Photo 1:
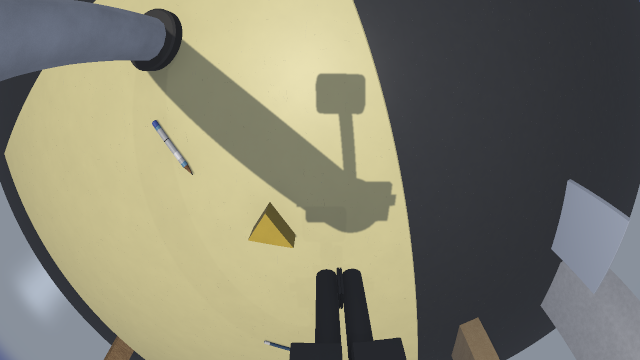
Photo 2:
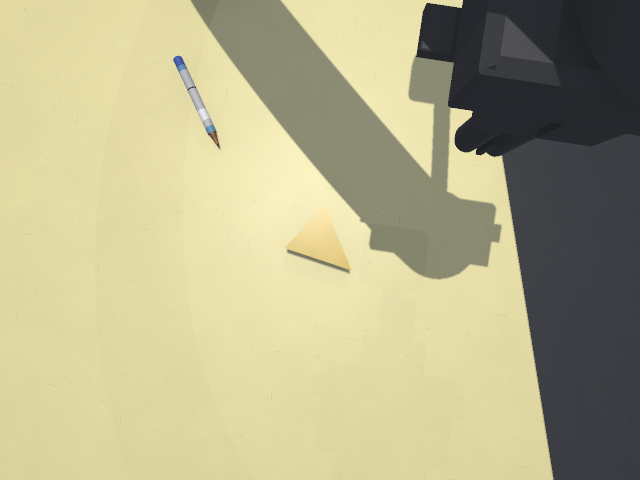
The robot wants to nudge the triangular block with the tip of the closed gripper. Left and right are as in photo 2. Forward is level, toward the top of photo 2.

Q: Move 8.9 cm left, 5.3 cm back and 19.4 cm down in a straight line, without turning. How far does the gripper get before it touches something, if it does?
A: About 16.5 cm
